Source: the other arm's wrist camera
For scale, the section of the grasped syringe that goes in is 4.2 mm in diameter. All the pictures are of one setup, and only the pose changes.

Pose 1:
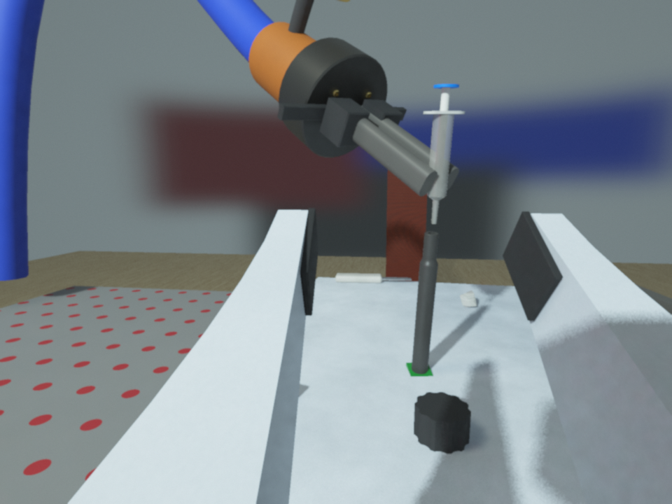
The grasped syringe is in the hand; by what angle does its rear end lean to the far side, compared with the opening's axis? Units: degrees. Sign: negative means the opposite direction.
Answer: 0
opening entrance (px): [431, 233]
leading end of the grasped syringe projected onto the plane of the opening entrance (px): [433, 229]

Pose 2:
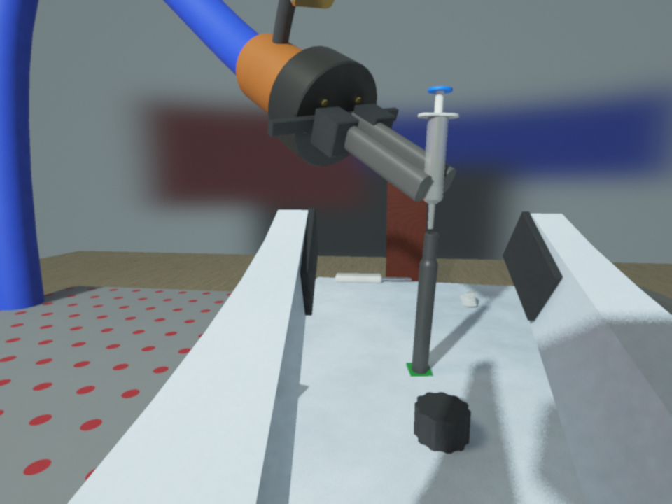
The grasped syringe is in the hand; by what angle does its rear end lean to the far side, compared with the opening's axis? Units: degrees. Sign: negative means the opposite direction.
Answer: 8
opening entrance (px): [431, 233]
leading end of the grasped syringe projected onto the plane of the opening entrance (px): [430, 232]

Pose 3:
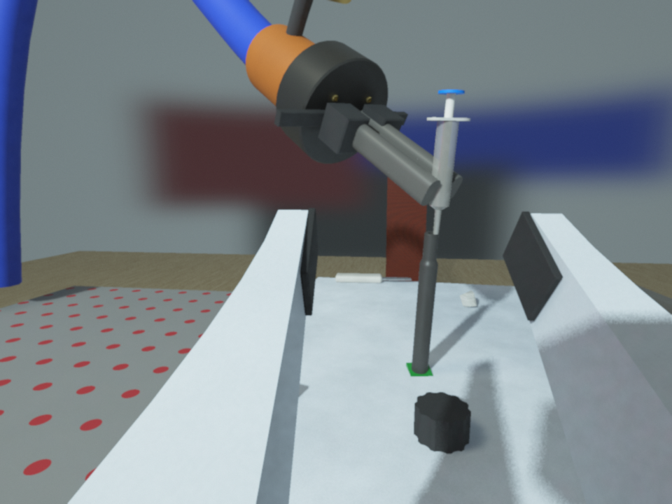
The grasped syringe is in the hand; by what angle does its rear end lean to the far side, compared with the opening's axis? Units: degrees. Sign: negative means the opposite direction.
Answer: 1
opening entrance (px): [431, 233]
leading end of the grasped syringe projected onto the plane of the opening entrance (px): [435, 234]

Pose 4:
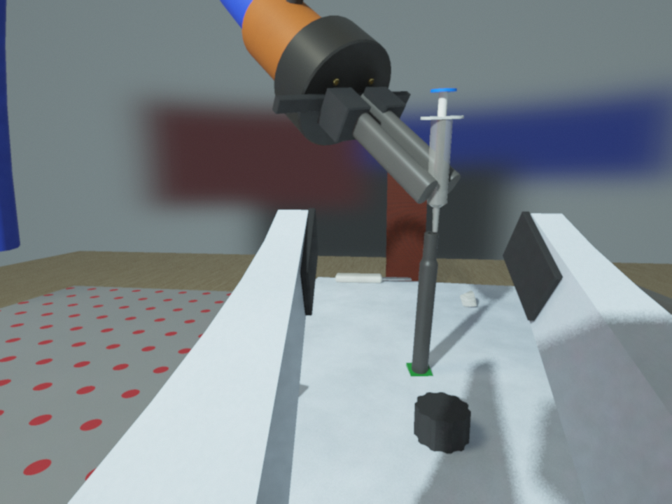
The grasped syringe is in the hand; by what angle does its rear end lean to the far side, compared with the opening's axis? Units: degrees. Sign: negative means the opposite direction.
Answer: -1
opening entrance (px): [431, 233]
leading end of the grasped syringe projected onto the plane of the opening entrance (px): [434, 233]

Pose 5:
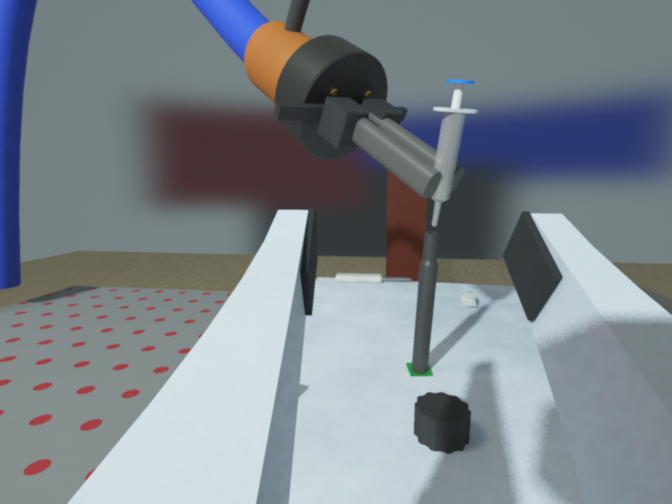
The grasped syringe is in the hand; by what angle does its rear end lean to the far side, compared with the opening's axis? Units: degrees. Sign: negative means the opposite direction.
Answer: -4
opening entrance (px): [431, 233]
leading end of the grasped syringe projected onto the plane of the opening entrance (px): [433, 233]

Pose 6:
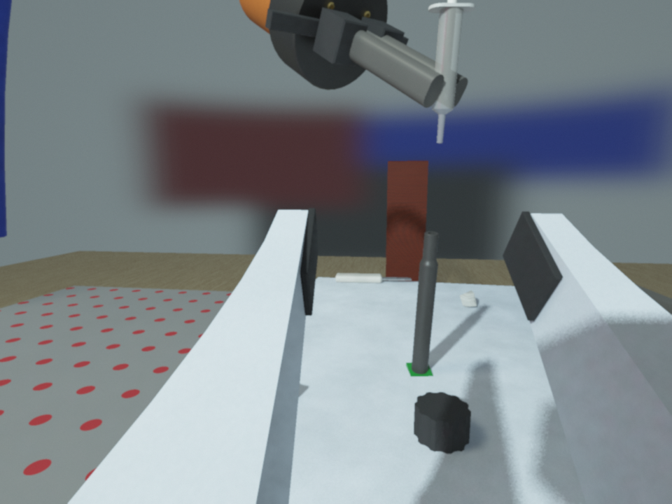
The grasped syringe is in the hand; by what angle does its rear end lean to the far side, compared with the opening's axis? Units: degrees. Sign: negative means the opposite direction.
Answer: 0
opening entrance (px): [431, 233]
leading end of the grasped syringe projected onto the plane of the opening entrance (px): [431, 233]

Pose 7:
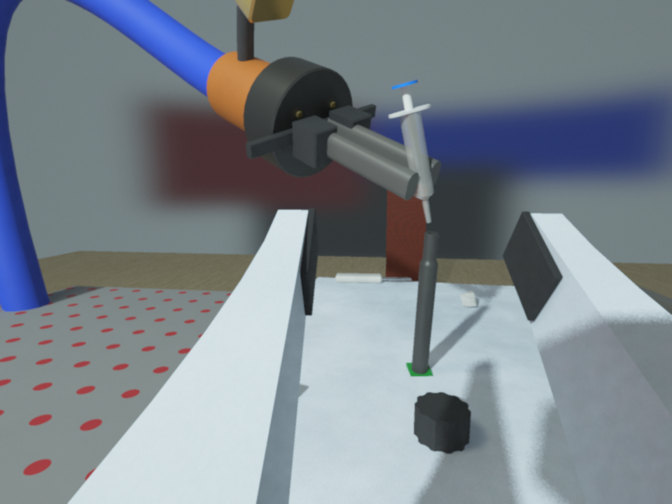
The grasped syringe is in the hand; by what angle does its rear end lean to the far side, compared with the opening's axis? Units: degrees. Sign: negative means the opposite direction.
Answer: -6
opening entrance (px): [431, 233]
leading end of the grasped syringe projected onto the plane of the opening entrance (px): [428, 232]

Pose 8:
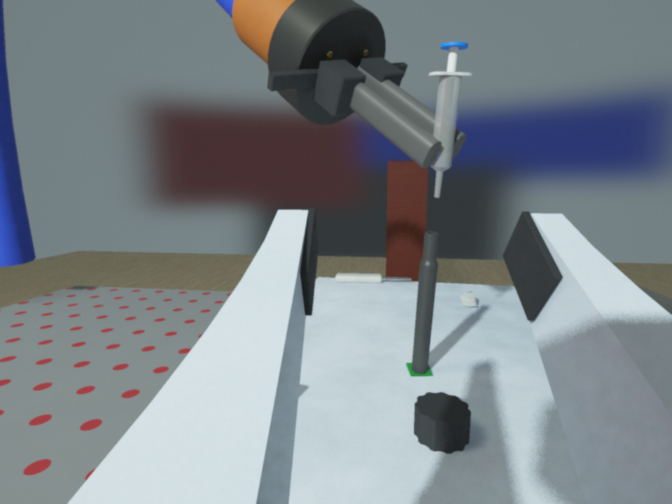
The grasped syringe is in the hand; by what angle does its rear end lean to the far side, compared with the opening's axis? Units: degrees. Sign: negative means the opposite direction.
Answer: 2
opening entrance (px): [431, 233]
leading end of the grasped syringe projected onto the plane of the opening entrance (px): [433, 233]
